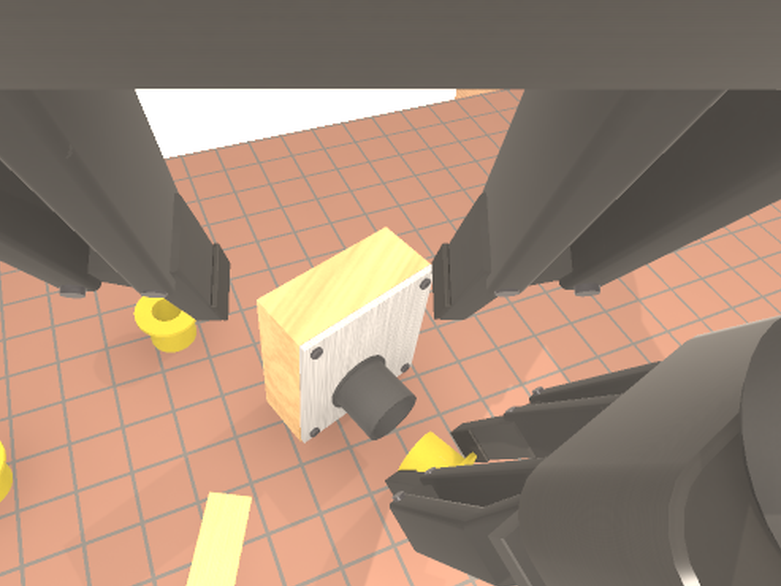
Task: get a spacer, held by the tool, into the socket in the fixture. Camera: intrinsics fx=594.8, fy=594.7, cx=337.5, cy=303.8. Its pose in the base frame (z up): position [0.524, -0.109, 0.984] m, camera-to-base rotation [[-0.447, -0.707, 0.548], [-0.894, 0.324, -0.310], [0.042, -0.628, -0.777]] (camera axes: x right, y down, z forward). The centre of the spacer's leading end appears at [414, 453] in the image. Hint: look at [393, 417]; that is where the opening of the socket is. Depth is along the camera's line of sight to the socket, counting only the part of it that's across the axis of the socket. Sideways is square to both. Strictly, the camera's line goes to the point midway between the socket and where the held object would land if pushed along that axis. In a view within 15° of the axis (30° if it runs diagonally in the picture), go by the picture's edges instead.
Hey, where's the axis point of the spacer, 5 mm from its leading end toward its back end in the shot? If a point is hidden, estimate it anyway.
[423, 460]
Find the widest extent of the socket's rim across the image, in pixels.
55 px
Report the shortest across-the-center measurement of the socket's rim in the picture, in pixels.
16 px
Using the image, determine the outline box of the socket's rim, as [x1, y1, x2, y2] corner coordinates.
[372, 397, 413, 437]
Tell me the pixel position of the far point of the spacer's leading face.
[418, 456]
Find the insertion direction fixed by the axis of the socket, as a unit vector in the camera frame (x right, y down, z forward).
[-0.63, -0.62, 0.47]
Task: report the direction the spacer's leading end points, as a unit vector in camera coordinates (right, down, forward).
[-0.73, -0.55, 0.41]
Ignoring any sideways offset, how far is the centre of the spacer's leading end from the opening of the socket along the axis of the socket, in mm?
15.9 mm
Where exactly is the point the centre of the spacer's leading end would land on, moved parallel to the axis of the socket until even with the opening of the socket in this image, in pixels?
[390, 427]
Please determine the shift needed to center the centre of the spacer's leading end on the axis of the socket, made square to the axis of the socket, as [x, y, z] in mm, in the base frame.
[0.2, -0.9, 7.5]
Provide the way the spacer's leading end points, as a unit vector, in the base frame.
[0.94, 0.34, 0.00]
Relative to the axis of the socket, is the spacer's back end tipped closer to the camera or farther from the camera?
Farther
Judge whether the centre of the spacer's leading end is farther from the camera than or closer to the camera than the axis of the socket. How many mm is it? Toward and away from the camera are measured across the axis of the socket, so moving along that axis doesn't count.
Unclear from this view: probably between 4.0 mm farther and 15.0 mm farther. I'd look again from closer, or from another side.
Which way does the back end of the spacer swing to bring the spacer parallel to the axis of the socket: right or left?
Left
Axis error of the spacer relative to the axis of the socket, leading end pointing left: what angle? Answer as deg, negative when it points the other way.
7
